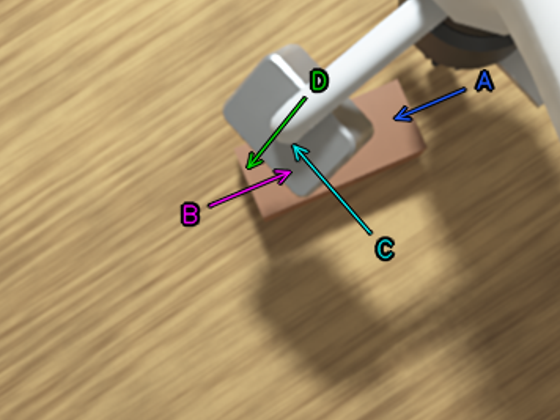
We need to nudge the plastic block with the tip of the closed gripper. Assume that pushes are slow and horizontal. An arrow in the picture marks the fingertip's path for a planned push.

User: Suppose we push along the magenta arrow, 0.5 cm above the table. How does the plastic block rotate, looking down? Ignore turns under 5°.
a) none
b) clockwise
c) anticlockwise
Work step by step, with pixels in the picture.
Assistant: The push goes from [209, 205] to [289, 172].
In the picture, it goes mostly right.
The center of mass is at [329, 152].
The push's line passes through the center of mass.
Pushing right, through the center of mass, slides it with almost no turn.
Answer: a
